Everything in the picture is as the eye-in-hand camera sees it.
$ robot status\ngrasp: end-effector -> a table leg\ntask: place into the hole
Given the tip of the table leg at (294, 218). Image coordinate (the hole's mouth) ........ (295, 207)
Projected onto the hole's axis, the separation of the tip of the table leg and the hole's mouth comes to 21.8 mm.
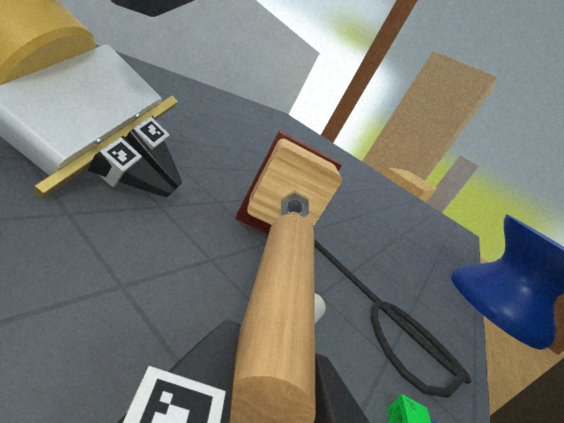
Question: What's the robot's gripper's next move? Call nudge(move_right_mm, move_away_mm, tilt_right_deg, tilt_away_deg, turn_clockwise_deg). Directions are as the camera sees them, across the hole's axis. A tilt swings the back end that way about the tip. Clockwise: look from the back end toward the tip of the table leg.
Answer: nudge(1.3, 2.1, 5, 3, 0)
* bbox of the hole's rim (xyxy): [287, 200, 302, 214]
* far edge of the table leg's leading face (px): (294, 225)
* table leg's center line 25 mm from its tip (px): (291, 235)
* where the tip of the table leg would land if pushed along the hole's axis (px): (292, 205)
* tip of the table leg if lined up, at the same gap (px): (296, 221)
